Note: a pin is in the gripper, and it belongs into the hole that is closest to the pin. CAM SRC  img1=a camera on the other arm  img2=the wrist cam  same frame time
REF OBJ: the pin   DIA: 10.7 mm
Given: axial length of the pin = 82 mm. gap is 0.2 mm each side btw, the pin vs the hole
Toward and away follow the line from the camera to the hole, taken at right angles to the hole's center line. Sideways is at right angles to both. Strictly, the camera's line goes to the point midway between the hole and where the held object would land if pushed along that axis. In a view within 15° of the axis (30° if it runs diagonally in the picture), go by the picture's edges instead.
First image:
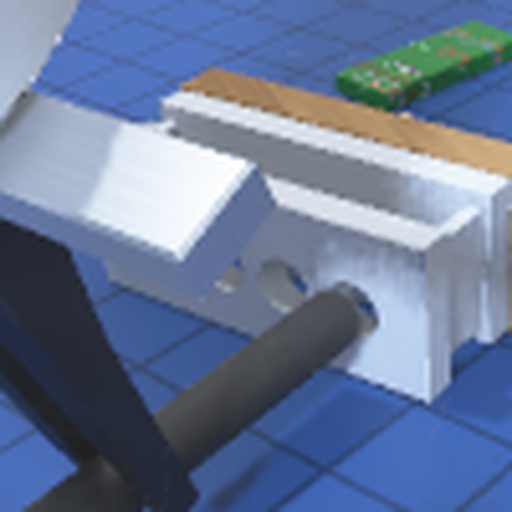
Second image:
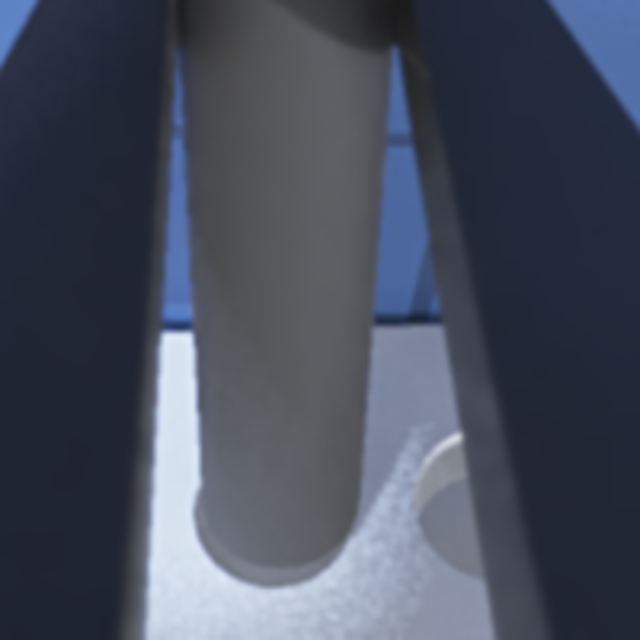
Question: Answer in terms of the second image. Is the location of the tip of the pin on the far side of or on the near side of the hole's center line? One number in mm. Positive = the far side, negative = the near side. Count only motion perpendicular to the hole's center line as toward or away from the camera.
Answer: -0.5
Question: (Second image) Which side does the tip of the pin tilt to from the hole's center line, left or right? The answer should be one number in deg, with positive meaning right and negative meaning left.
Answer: -2
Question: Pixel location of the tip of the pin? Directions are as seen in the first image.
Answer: (337, 317)
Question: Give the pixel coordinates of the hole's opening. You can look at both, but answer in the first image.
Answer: (352, 310)
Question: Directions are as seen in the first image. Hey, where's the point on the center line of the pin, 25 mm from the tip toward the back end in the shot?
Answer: (242, 389)
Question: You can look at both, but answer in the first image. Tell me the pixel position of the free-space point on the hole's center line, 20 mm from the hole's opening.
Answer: (281, 367)
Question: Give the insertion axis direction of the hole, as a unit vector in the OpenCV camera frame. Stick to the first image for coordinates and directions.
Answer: [0.50, -0.39, 0.78]
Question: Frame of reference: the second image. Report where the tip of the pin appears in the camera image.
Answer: (280, 491)
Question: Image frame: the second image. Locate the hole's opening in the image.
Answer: (274, 509)
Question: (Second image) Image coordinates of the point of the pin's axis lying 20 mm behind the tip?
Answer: (282, 330)
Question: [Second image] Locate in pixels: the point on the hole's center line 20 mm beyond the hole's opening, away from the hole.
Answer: (266, 356)
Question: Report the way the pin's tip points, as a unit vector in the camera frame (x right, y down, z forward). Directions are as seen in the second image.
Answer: [0.00, 0.70, 0.71]
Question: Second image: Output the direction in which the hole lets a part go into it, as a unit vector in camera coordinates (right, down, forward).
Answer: [0.02, 0.70, 0.72]
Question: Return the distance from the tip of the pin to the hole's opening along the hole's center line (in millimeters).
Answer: 3.6
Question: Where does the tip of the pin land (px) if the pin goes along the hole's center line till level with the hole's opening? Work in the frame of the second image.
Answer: (281, 516)
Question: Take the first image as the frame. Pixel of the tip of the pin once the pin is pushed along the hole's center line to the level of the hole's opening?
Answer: (349, 307)
